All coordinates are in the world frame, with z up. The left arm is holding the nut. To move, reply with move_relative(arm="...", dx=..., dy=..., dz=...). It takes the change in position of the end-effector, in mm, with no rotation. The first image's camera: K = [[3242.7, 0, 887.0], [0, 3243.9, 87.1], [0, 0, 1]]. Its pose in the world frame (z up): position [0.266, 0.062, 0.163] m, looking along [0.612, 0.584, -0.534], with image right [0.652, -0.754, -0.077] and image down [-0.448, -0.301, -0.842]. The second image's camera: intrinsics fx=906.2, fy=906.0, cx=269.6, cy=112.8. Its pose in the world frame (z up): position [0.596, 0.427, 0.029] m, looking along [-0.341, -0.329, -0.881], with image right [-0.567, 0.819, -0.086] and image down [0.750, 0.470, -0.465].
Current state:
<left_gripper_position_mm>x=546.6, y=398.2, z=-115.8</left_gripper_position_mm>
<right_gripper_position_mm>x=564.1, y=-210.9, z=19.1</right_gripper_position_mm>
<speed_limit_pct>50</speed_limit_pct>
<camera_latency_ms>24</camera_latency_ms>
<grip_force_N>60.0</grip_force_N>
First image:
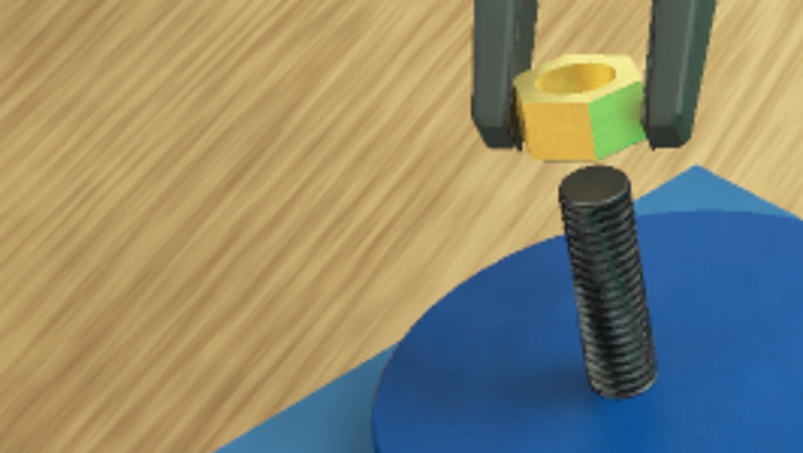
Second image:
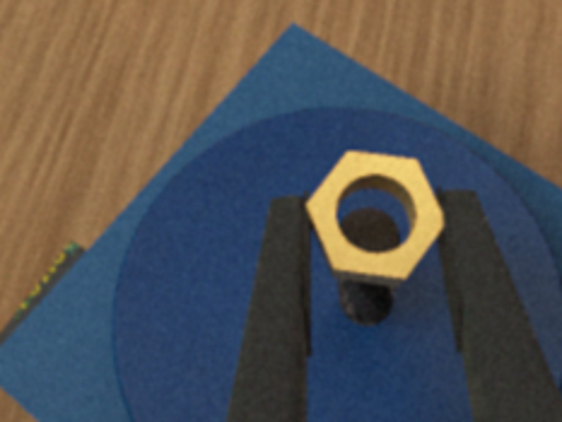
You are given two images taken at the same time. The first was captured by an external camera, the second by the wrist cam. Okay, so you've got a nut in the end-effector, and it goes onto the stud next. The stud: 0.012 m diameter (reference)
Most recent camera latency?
24 ms

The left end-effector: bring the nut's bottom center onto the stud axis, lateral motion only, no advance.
move_relative(arm="left", dx=-0.6, dy=-1.0, dz=0.0)
